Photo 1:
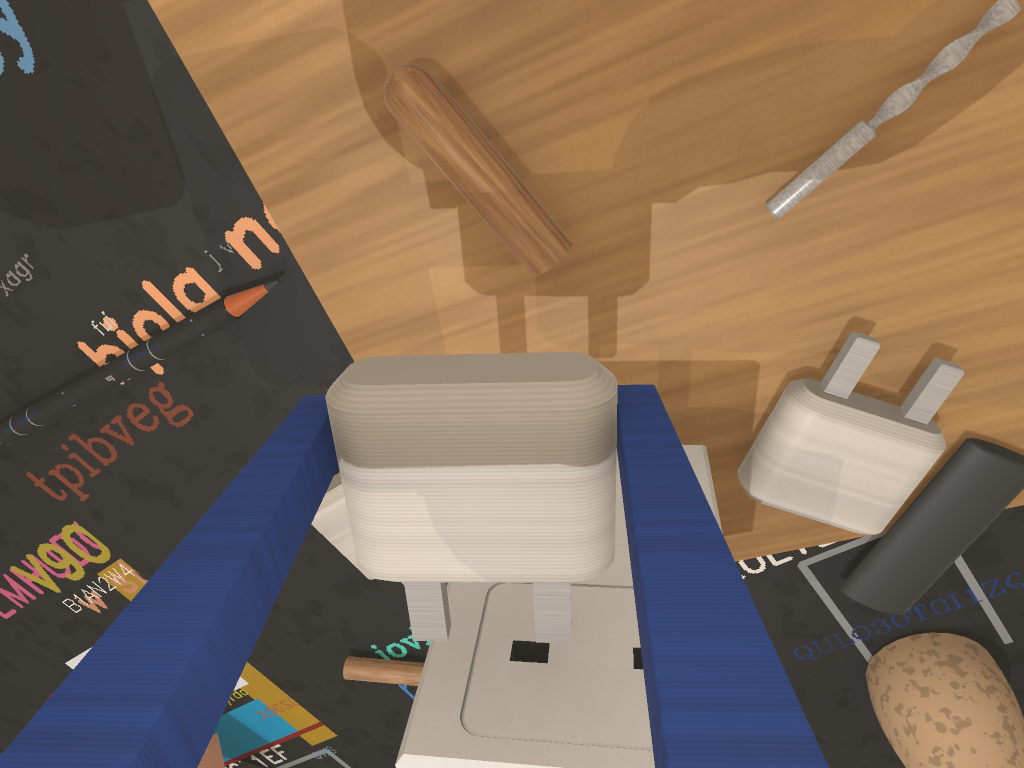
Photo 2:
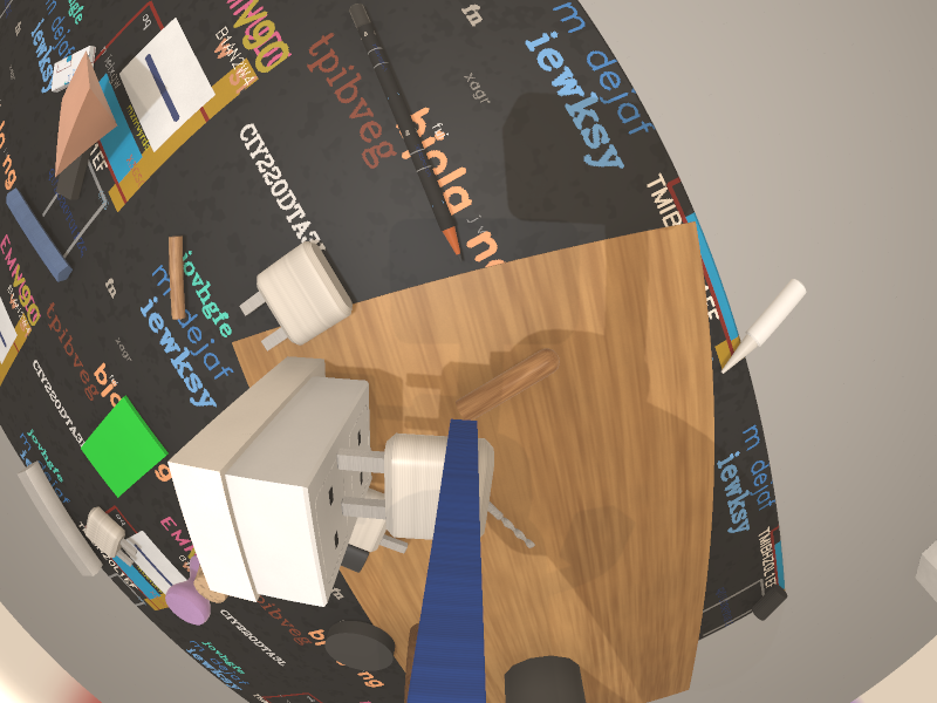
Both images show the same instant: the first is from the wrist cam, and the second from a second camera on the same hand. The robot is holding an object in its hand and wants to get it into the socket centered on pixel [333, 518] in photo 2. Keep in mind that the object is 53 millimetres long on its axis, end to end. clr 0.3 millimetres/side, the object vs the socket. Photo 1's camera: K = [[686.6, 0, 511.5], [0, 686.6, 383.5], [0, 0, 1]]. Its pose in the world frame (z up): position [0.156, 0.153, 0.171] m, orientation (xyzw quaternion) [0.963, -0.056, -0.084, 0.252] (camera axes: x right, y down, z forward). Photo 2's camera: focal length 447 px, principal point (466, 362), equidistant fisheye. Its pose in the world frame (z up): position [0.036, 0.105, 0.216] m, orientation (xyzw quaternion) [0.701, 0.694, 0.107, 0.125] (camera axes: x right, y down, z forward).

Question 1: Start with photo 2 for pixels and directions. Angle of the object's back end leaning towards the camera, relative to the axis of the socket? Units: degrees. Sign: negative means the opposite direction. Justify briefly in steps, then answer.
If it were straight, the object would be seen about 75° from end-on
It's seen about 78° from end-on
Its back end leans 78 - 75 = 3° further from the camera, so its tip points nearer to the camera
Final answer: -3

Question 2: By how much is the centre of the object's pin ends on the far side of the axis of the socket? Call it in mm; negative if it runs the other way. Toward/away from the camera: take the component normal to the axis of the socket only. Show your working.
Photo 2: tip at (340, 483), socket at (333, 518)
Photo 1: tip at (492, 635), socket at (590, 655)
Let g be the gap along the axis, d the offset away from photo 2's camera, and s the offset downward in photo 2
s ≈ -13.5 mm
In photo 2 it looks 0.8 mm out along the axis: 0.96 g + 0.26 d + 0.01 s = 0.8
In photo 1 it looks -17.5 mm across the axis (right is positive): 0.66 d + 0.75 s = -17.5
Solving: g = 4.0 mm, d = -11.2 mm
Final answer: -11.2

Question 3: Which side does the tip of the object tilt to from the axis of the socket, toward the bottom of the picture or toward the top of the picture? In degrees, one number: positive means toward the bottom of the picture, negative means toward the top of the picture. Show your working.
Tip at (340, 483)
50 mm back along its center line: (479, 492)
If it were straight, that would be at (479, 495)
The difference has a component of 3.3 px toward the top of the picture
At about 2.78 px/mm, that's 3.3 / 2.78 = 1.2 mm
Its back end leans asin(1.2 / 50) = 1° that way, so its tip points toward the bottom of the picture
Final answer: 1

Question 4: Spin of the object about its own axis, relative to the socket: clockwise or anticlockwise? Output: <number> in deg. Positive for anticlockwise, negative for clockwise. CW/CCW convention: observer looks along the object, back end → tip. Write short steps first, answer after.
Across its tip, its midline runs from (337, 451) to (343, 512)
Matched to the socket, that would run from (337, 449) to (342, 513)
So it's rolled about 4° anticlockwise
Final answer: 4
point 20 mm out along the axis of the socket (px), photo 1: (588, 573)
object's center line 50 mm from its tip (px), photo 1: (471, 387)
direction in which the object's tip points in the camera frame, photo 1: [0.05, 0.90, 0.44]
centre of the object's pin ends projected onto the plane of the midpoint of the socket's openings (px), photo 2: (329, 482)
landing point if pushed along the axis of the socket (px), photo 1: (494, 650)

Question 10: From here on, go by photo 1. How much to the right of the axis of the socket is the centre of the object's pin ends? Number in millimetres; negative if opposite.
-17.3

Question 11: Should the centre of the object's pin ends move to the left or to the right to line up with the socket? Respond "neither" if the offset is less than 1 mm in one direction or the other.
right

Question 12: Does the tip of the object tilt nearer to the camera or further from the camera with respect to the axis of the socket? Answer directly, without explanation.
nearer

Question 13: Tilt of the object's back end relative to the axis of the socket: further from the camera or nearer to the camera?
further

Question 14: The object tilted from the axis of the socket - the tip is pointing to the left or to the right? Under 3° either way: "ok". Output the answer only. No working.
ok
